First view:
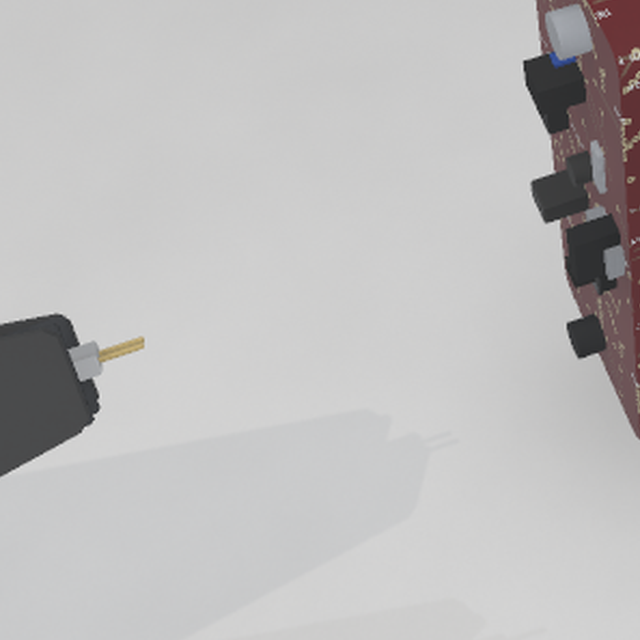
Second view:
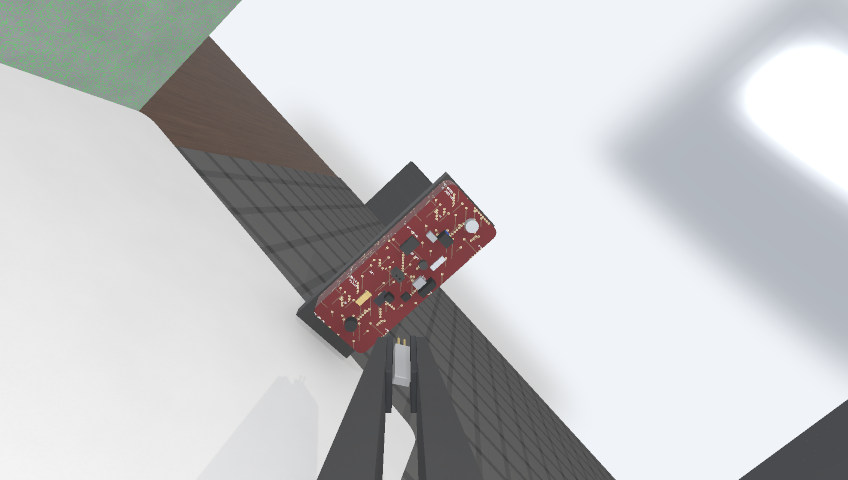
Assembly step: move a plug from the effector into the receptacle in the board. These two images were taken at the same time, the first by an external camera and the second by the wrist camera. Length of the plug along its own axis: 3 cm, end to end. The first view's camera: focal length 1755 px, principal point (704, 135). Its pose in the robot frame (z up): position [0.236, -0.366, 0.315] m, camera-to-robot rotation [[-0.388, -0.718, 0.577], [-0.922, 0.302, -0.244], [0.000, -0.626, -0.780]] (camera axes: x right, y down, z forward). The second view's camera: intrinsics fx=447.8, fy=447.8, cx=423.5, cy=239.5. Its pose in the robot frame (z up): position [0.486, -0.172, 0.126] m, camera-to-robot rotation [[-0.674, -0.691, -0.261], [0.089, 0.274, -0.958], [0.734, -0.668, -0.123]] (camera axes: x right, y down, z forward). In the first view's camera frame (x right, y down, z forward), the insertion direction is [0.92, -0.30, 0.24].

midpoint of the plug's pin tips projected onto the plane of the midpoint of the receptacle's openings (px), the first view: (539, 211)
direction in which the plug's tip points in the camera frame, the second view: [-0.05, -0.28, 0.96]
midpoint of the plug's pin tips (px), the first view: (143, 342)
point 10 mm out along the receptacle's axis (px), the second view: (398, 283)
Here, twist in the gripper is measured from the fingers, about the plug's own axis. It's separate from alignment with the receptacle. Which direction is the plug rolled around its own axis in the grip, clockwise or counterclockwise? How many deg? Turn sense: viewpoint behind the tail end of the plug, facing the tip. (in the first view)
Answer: Hard to tell from this view: somewhere between 26 degrees clockwise and 12 degrees counterclockwise. I'd look again from closer, or from another side.
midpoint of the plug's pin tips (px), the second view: (401, 339)
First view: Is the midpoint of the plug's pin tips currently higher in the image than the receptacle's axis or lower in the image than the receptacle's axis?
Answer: lower
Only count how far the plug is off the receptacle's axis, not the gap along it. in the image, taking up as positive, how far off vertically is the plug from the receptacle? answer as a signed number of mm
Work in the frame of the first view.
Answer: -1.5 mm
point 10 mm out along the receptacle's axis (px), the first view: (482, 220)
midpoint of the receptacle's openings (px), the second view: (398, 277)
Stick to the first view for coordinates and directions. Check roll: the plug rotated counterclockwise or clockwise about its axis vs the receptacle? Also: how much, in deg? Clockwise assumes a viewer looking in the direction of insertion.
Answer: Hard to tell from this view: somewhere between 20 degrees counterclockwise and 57 degrees counterclockwise. I'd look again from closer, or from another side.
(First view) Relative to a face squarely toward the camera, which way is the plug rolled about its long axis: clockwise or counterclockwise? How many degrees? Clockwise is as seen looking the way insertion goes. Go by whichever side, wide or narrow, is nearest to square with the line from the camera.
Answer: Can't tell exactly from this view: somewhere between 34 degrees clockwise and 13 degrees counterclockwise. I'd look again from closer, or from another side.
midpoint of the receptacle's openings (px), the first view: (537, 202)
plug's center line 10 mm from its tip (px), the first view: (83, 362)
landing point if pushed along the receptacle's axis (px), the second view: (396, 280)
